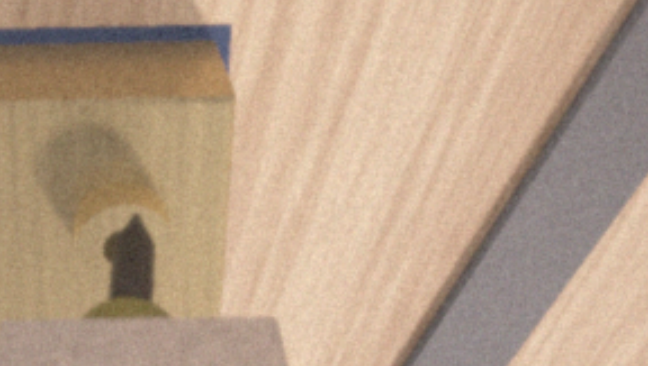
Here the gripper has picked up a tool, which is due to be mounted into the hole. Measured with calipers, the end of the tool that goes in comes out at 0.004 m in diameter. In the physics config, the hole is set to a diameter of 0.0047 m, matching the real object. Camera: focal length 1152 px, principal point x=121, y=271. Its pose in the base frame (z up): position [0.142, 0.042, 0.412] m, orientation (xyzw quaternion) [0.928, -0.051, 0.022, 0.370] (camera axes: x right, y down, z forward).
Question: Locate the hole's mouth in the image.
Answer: x=125, y=248
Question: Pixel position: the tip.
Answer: x=136, y=215
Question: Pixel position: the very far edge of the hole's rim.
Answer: x=128, y=267
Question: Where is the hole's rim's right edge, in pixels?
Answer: x=147, y=244
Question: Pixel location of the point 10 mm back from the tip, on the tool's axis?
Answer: x=132, y=270
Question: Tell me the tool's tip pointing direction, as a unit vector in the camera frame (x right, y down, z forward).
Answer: [0.05, -0.56, 0.83]
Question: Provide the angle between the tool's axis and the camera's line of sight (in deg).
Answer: 31
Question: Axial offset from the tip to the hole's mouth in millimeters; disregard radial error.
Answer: 1 mm
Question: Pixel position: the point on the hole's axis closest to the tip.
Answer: x=126, y=255
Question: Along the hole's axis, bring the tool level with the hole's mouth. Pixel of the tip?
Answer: x=135, y=208
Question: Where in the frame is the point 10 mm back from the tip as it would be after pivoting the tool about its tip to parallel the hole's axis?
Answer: x=146, y=269
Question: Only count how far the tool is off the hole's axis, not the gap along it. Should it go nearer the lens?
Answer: No
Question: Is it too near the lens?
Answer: Yes
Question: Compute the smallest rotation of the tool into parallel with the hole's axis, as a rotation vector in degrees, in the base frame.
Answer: [0, 7, -1]
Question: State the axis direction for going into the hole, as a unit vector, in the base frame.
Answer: [-0.02, -0.18, -0.98]
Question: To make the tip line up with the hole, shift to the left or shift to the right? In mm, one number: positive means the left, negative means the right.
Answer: 2
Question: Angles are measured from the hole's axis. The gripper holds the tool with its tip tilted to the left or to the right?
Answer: The tip is tilted to the right.
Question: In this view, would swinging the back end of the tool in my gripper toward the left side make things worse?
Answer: Yes
